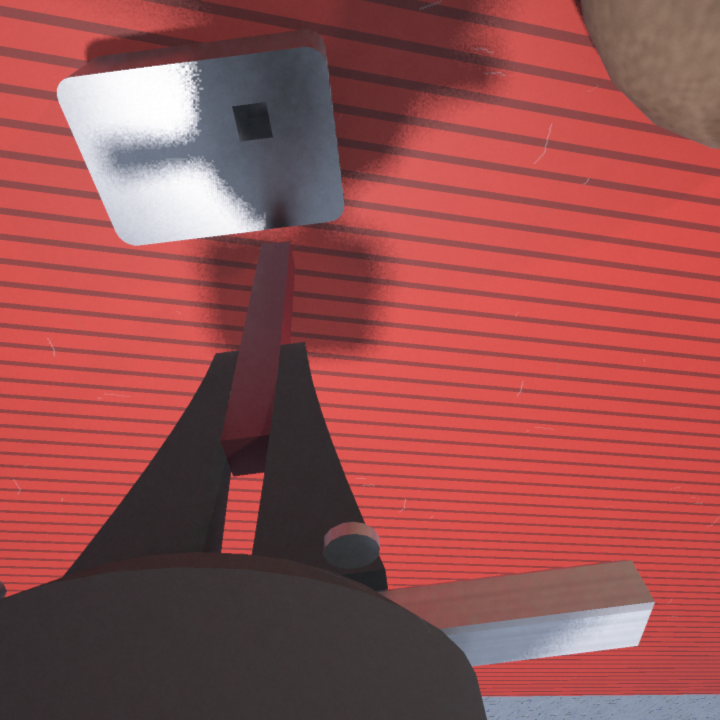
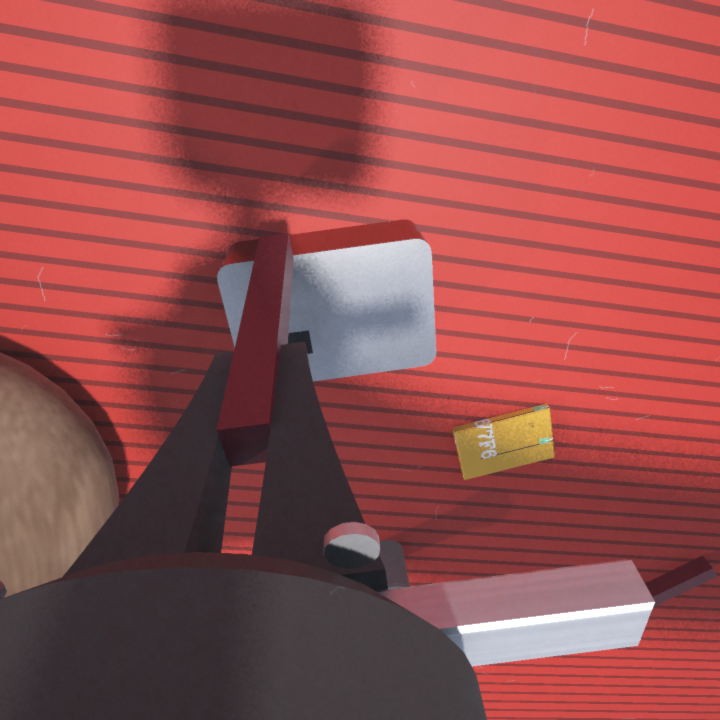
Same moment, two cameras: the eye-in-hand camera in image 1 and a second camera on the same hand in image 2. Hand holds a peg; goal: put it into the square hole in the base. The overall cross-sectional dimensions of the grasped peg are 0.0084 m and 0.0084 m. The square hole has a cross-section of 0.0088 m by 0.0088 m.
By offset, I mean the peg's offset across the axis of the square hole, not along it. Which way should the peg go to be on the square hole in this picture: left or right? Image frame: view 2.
right

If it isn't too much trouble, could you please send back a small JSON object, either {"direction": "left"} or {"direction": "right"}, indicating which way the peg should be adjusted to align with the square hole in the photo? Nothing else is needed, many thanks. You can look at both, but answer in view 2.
{"direction": "right"}

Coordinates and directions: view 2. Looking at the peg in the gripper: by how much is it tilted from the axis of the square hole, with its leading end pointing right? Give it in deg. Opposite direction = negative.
-1

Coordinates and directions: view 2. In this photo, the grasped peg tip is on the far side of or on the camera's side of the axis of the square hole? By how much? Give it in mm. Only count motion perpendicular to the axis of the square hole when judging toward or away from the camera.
camera's side, 33.8 mm

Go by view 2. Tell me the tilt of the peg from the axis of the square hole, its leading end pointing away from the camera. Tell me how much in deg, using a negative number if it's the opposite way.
-6

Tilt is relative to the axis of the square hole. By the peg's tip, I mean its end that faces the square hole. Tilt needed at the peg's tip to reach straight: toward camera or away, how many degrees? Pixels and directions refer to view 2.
Away, 6°
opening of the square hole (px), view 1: (252, 122)
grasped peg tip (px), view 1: (278, 256)
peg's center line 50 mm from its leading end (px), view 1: (265, 350)
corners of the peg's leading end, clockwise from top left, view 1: (261, 244), (290, 240), (295, 267), (267, 271)
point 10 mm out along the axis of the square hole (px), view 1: (249, 134)
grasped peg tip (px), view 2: (276, 248)
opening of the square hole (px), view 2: (298, 343)
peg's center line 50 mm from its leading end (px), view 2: (263, 341)
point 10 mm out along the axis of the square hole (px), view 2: (297, 357)
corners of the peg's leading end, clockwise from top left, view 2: (259, 236), (288, 232), (293, 260), (265, 263)
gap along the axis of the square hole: 7.7 mm
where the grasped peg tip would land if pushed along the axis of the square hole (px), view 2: (278, 241)
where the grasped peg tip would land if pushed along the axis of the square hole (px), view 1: (279, 243)
